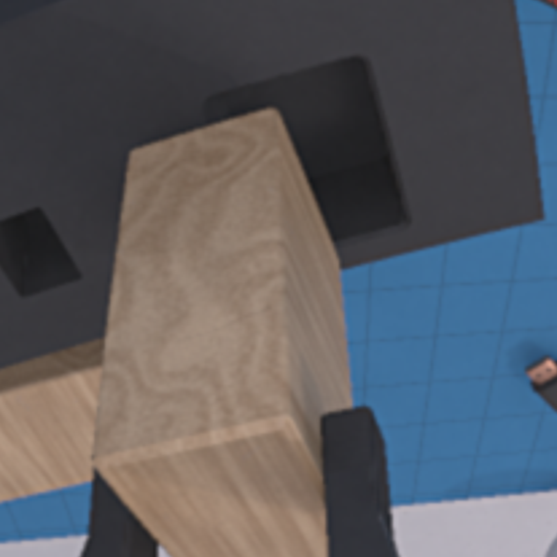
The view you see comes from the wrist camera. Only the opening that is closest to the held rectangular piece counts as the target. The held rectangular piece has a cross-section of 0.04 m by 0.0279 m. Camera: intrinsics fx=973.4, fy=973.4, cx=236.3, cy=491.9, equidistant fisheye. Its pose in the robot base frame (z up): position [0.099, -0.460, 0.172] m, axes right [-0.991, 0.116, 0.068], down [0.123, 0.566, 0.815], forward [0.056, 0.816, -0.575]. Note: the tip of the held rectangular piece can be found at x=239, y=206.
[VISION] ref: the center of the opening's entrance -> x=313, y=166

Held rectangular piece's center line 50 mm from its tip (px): x=239, y=414
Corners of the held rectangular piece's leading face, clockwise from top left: x=136, y=151, x=271, y=110, x=332, y=258, x=212, y=289
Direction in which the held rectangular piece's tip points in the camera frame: [0.00, -0.83, 0.56]
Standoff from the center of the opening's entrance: 4 mm
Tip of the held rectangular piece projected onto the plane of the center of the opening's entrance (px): x=238, y=195
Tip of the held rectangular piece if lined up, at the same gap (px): x=315, y=177
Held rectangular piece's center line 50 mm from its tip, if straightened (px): x=262, y=408

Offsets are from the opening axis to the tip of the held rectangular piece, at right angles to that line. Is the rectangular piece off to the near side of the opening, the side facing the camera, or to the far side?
far

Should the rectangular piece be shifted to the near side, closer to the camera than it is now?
Yes

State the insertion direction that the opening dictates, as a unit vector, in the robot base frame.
[0.00, 0.00, -1.00]

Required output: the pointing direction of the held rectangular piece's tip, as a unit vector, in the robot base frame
[-0.07, -0.02, -1.00]

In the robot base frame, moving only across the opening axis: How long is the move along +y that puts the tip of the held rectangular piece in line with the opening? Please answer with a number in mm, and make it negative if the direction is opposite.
-5

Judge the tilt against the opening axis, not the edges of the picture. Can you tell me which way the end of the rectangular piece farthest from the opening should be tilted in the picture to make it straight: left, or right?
Right

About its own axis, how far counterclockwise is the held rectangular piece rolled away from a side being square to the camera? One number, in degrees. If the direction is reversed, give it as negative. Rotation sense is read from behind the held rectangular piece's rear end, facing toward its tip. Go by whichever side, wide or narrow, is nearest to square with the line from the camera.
20

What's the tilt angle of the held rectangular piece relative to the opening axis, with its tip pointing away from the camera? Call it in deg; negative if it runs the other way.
-1

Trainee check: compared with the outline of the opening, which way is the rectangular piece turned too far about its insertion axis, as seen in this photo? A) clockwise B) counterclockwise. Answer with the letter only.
B
